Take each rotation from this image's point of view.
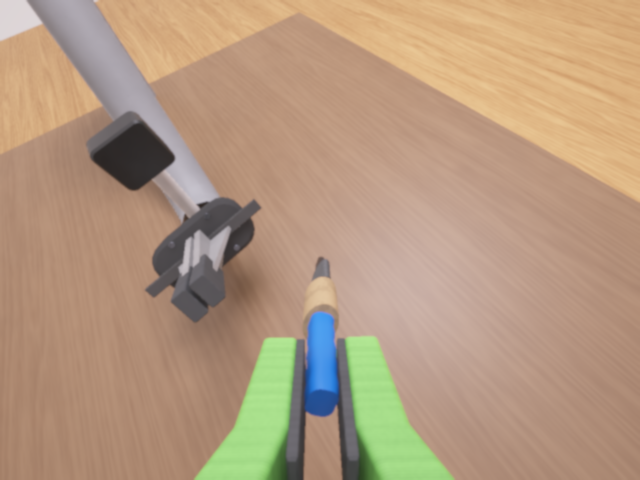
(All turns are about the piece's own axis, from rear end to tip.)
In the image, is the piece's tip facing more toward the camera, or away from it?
away
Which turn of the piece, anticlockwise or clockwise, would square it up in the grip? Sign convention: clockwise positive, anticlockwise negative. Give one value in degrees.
-17
